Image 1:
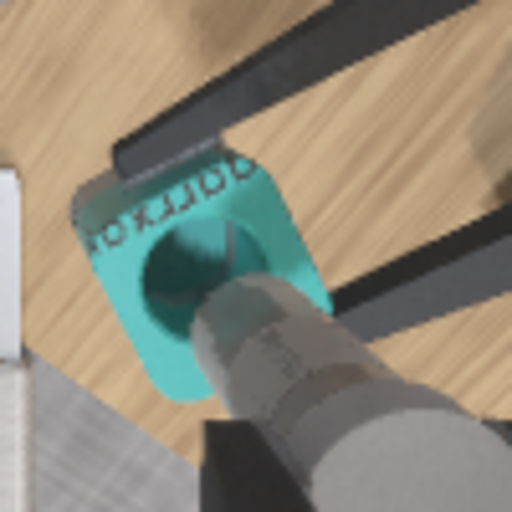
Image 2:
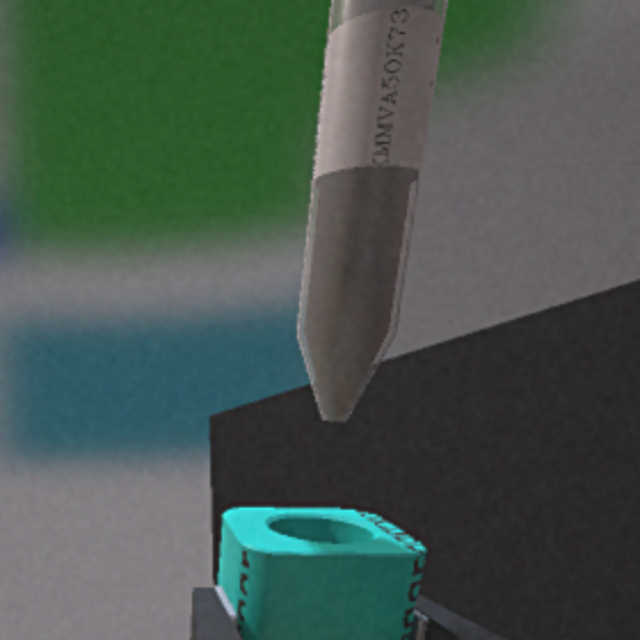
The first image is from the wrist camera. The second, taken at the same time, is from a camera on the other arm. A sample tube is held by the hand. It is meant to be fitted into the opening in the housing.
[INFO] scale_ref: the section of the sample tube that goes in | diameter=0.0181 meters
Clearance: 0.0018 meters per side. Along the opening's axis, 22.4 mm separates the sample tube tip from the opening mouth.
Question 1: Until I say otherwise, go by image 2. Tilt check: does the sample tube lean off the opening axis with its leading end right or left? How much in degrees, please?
0 degrees
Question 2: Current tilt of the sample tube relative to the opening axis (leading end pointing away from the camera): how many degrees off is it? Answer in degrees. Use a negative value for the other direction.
0
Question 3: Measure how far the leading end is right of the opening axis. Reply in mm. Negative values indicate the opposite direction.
0.0
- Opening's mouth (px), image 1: (206, 280)
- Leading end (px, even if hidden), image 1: (232, 310)
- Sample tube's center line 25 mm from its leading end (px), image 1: (268, 351)
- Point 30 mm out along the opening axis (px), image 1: (242, 321)
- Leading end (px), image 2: (334, 420)
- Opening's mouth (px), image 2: (320, 526)
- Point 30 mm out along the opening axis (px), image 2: (339, 381)
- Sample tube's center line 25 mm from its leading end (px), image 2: (351, 285)
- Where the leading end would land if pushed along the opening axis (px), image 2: (320, 526)
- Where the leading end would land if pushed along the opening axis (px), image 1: (206, 280)
